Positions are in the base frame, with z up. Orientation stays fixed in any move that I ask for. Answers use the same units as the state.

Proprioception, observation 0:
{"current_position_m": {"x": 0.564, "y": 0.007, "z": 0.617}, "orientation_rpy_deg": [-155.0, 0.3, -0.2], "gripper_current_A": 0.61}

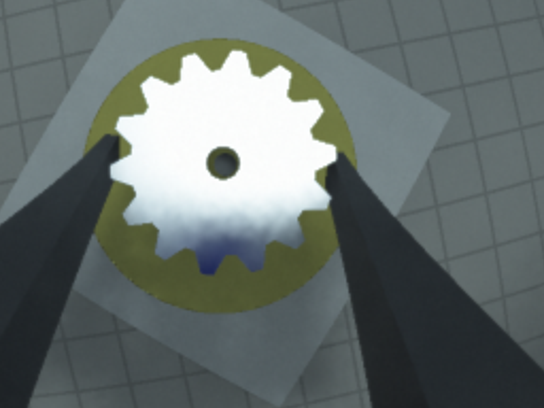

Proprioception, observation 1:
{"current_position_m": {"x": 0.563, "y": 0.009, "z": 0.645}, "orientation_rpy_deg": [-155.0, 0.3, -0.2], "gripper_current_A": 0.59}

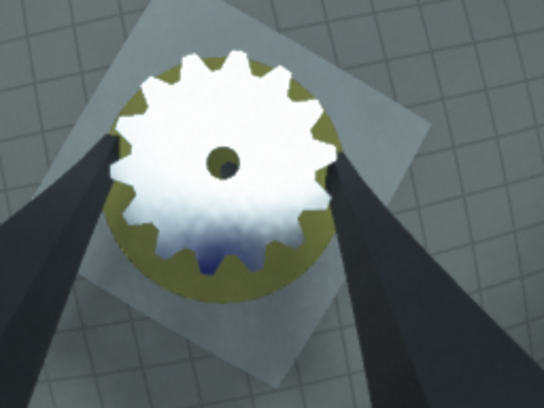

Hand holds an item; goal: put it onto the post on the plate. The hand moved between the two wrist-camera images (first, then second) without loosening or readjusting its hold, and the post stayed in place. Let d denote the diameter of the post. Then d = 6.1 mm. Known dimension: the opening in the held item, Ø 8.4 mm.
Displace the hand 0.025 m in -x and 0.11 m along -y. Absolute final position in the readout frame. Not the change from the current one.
{"x": 0.538, "y": -0.101, "z": 0.645}

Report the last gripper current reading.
0.59 A
